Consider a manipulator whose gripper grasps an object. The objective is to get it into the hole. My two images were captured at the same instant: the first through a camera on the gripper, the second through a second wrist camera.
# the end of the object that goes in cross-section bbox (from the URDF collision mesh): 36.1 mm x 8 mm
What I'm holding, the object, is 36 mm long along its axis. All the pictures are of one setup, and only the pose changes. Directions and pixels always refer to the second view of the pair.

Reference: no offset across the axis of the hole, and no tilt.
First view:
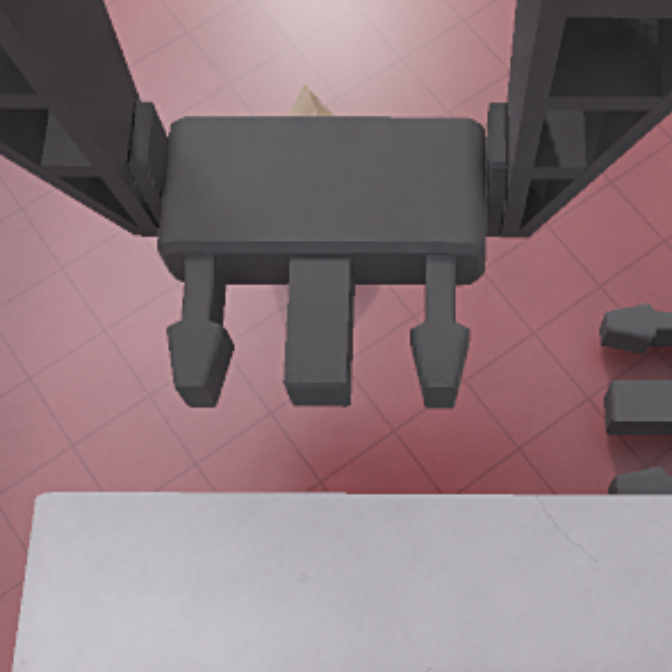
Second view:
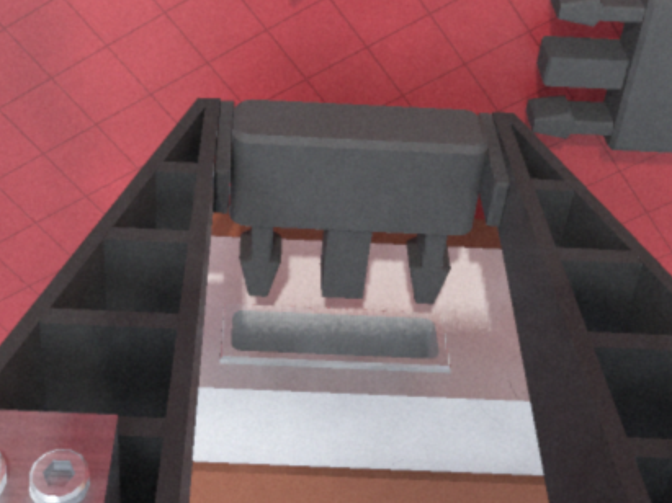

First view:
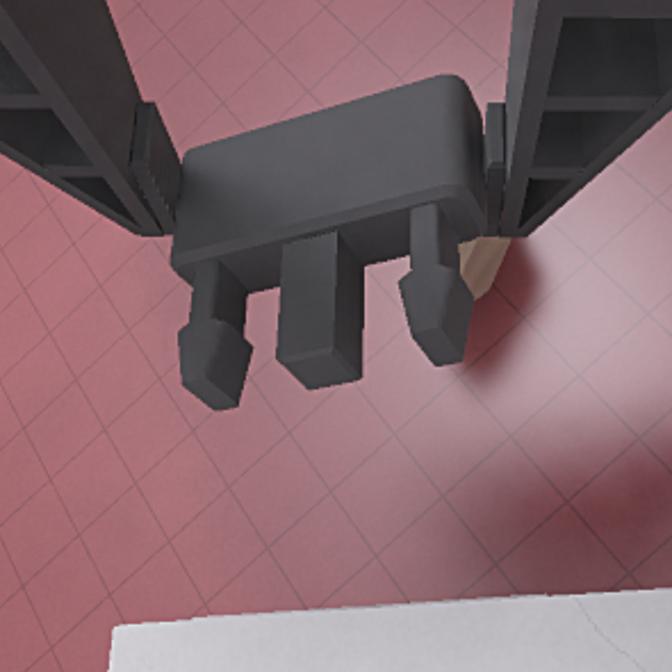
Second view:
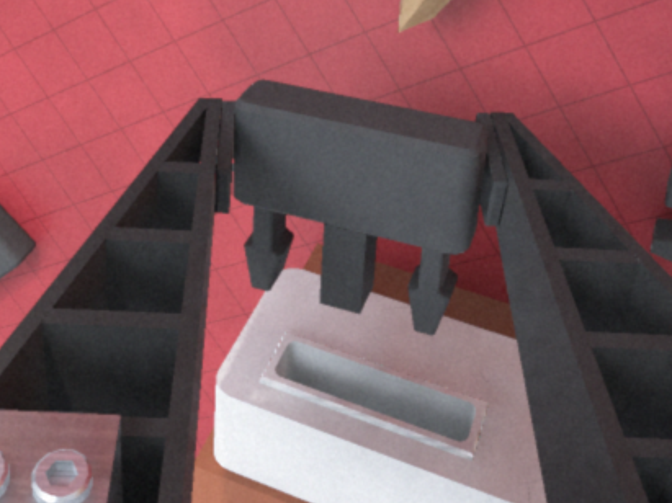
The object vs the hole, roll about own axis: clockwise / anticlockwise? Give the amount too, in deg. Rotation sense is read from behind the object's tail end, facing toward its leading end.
anticlockwise, 1°
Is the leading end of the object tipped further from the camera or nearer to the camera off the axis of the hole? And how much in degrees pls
nearer, 7°
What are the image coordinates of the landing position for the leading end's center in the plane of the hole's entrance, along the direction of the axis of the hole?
(334, 404)
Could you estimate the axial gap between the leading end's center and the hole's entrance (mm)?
27 mm

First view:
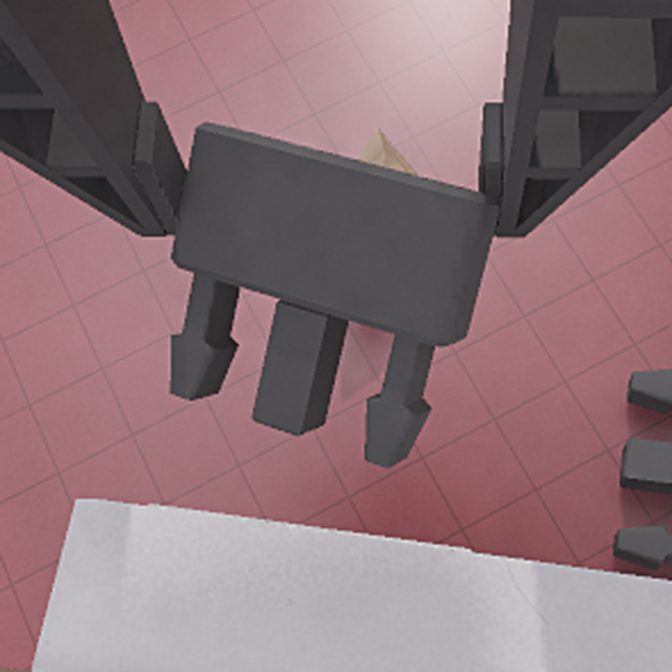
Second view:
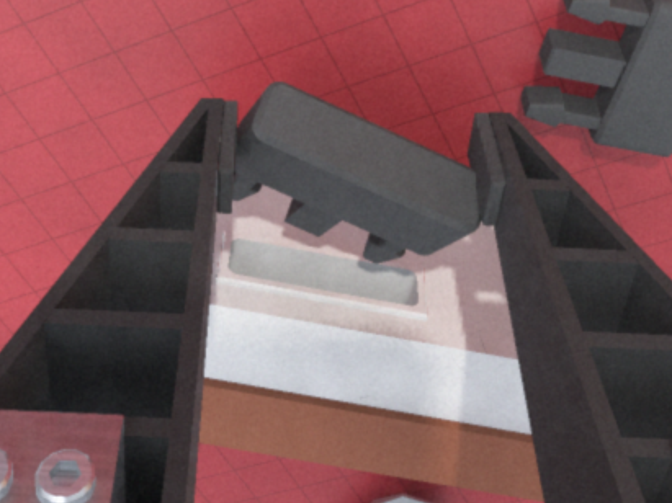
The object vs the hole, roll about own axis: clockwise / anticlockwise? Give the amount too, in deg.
clockwise, 9°
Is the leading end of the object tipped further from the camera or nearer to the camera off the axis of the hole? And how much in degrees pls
further, 28°
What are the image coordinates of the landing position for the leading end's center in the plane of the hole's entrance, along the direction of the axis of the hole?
(292, 263)
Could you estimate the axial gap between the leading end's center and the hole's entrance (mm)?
14 mm

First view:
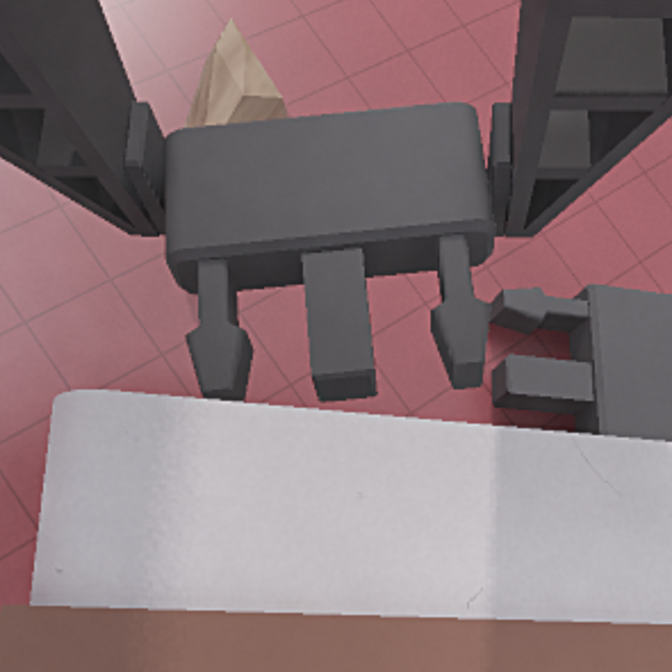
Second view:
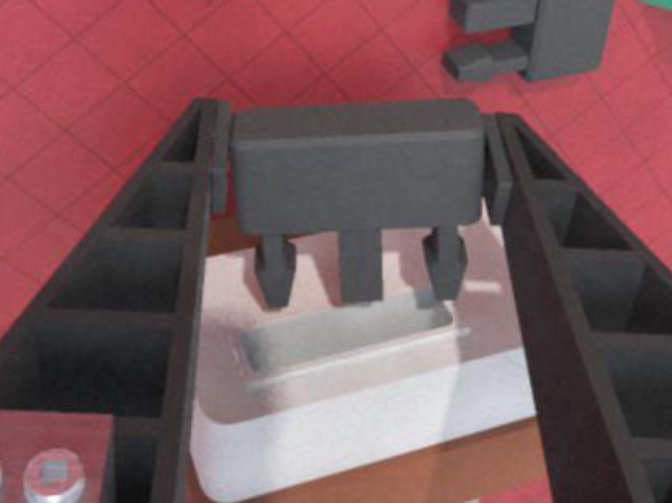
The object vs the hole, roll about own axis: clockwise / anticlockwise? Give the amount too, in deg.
clockwise, 19°
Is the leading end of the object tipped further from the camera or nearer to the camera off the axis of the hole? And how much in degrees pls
nearer, 2°
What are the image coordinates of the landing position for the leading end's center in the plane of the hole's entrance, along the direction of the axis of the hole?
(358, 313)
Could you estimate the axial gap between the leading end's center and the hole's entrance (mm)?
6 mm
